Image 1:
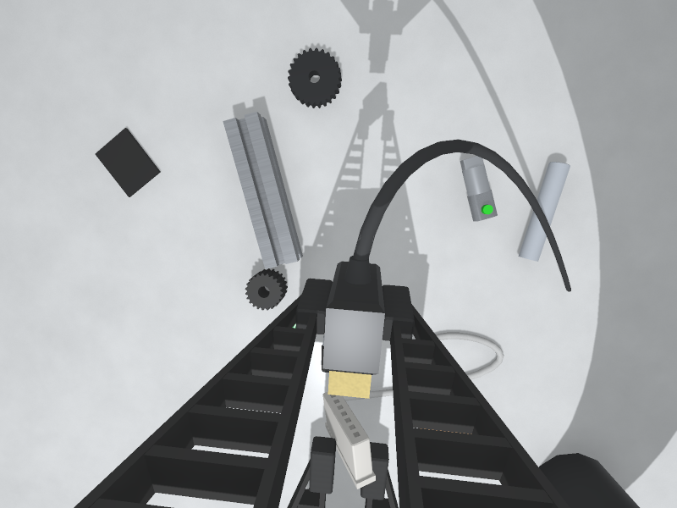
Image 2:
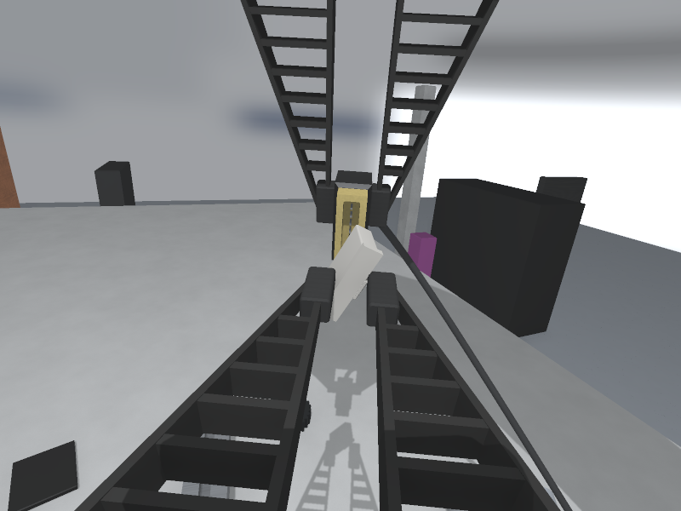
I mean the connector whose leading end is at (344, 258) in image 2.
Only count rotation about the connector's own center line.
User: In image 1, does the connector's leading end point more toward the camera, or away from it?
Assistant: Toward
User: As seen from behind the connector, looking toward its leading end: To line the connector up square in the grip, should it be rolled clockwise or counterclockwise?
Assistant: Counterclockwise
